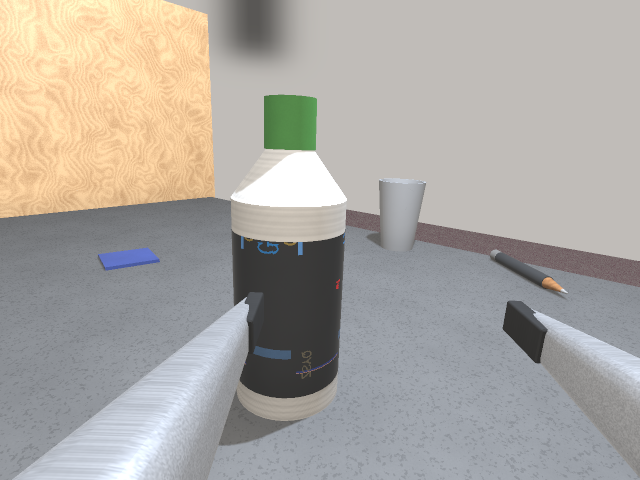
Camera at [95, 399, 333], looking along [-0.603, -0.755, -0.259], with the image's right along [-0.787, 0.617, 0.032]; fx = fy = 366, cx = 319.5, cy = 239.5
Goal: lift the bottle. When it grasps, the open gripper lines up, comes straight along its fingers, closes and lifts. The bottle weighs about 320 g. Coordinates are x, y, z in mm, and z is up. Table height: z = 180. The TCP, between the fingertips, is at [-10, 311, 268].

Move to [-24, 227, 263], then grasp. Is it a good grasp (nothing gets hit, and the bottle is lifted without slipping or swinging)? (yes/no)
yes

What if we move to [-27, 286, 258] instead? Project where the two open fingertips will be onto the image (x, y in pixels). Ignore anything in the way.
[269, 299] and [467, 305]

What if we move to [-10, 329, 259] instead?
[289, 347] and [549, 355]
